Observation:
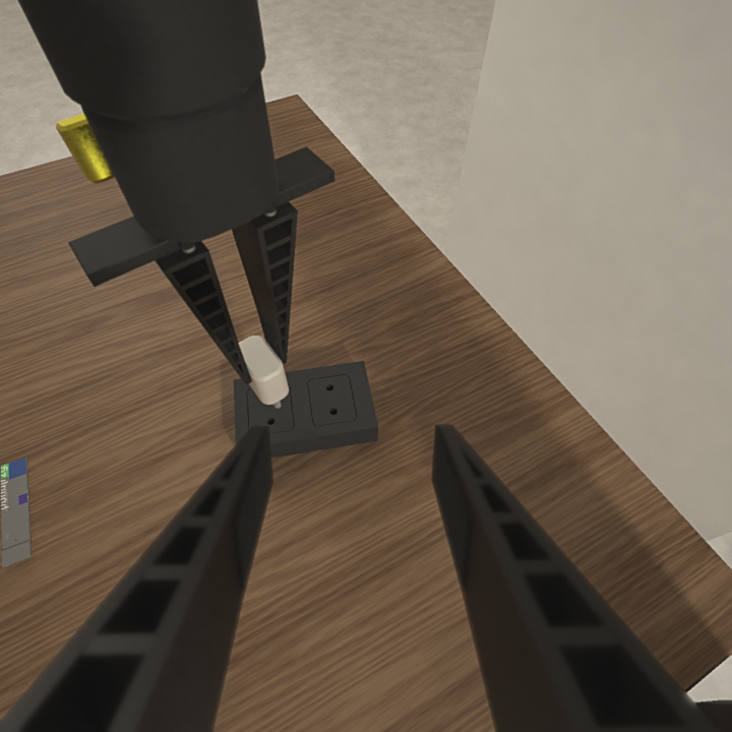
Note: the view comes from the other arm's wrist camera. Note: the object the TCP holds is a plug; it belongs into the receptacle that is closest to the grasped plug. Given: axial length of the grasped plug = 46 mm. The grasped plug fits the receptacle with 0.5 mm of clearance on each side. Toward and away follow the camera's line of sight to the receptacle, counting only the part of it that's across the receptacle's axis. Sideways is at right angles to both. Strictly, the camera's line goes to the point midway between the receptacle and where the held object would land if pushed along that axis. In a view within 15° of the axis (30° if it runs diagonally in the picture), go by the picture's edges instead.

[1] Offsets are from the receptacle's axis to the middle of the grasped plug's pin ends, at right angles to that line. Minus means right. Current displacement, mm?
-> -3.0 mm
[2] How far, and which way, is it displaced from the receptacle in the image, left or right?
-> 3.0 mm right
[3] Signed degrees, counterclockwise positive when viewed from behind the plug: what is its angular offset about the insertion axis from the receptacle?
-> +26
